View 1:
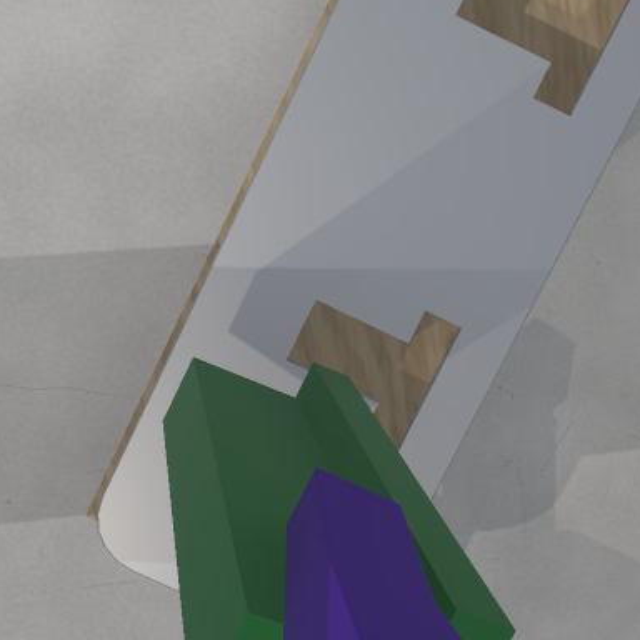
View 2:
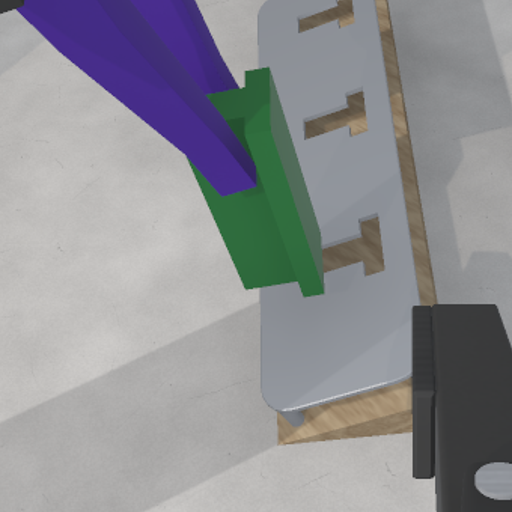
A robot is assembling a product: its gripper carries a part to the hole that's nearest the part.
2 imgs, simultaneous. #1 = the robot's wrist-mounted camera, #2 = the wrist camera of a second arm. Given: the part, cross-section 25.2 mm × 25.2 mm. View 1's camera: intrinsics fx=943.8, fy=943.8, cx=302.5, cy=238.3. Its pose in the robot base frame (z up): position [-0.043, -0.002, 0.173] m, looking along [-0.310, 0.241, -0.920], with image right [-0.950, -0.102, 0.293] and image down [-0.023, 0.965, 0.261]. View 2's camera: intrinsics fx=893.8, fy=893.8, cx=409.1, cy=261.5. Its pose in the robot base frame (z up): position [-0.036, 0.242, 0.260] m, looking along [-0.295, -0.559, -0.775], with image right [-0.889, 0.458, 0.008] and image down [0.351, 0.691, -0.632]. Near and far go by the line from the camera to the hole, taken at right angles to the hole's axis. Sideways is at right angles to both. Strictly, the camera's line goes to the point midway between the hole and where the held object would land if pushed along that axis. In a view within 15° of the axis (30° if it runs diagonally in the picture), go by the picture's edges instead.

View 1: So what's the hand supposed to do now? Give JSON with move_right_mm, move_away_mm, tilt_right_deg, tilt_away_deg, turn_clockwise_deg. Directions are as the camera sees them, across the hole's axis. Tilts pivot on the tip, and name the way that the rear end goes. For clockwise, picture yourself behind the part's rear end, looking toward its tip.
{"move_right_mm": 20.1, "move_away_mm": -5.2, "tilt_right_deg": -11, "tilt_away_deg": -5, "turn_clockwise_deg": 0}
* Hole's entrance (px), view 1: (365, 360)
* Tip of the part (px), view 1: (248, 416)
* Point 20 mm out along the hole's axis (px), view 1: (372, 392)
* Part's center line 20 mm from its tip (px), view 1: (265, 470)
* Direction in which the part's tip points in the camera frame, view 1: [-0.18, -0.21, 0.96]
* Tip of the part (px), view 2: (284, 269)
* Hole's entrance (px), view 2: (346, 251)
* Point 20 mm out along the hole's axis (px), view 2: (322, 216)
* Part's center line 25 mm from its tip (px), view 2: (264, 218)
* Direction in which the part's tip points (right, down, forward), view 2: [0.12, 0.62, 0.78]
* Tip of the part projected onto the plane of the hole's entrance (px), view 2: (304, 296)
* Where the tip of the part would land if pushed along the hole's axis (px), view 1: (254, 388)
